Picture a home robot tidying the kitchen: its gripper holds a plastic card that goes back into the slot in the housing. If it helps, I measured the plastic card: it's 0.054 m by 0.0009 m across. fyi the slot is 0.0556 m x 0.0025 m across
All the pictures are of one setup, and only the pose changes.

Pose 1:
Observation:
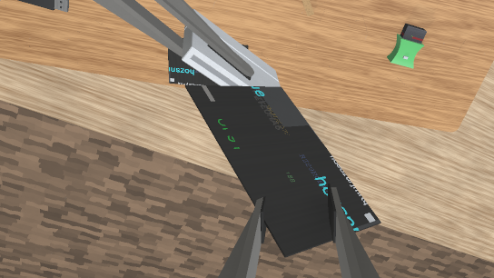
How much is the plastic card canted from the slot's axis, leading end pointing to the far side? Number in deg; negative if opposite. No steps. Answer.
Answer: -19

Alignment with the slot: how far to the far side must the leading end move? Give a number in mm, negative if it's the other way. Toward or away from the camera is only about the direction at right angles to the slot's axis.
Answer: 8
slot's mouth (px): [238, 89]
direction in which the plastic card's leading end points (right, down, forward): [-0.51, -0.74, 0.44]

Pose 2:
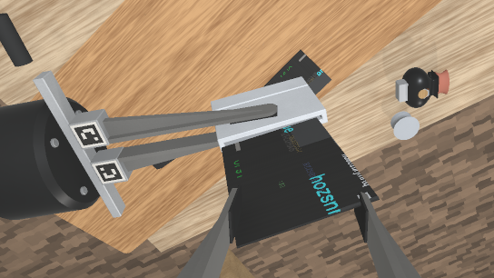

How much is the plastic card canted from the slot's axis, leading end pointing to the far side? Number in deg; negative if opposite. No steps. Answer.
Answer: 6

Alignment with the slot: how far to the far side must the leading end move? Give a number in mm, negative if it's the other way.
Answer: 2
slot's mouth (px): [274, 131]
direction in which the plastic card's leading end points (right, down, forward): [-0.22, -0.43, 0.88]
